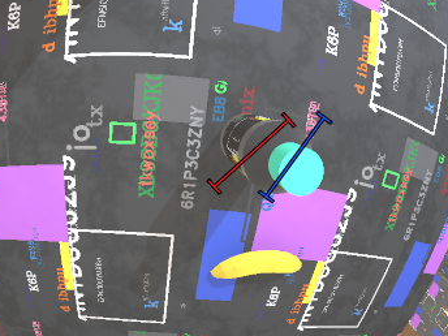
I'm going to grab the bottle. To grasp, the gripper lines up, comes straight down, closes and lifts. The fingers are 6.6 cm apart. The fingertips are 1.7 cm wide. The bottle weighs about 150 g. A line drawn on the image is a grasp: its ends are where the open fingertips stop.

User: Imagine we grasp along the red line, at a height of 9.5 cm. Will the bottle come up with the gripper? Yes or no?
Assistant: No
